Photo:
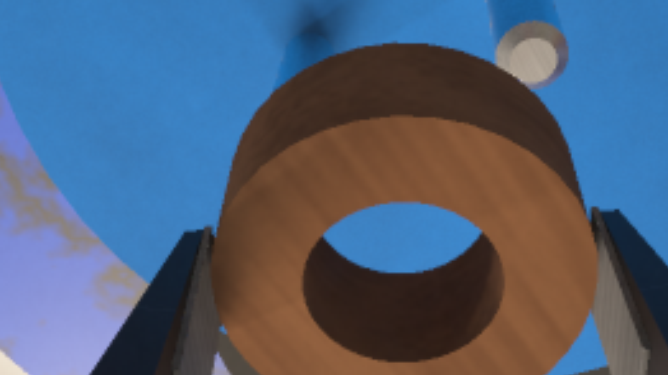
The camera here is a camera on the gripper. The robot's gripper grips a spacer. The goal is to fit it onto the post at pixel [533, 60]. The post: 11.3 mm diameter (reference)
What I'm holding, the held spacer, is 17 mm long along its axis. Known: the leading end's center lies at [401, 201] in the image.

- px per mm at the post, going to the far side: 6.1
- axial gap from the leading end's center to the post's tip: 41.6 mm
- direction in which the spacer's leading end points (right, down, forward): [0.02, -0.60, 0.80]
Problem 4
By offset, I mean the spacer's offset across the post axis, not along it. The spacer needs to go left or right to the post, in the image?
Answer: Right
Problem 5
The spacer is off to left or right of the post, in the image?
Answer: Left
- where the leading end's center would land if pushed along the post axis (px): [405, 70]
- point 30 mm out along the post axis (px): [554, 148]
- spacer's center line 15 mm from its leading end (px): [402, 275]
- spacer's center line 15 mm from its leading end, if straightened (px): [399, 268]
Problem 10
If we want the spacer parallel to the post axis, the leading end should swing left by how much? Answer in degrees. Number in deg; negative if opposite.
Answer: -1
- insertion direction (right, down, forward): [0.05, -0.54, 0.84]
